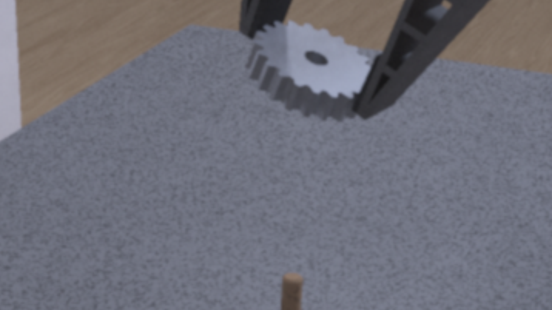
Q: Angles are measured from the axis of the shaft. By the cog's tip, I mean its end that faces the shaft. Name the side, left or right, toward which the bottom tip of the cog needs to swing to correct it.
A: right

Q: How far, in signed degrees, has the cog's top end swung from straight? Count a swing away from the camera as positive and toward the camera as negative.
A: -12°

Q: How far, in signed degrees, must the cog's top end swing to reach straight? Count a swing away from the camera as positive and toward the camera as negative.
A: +12°
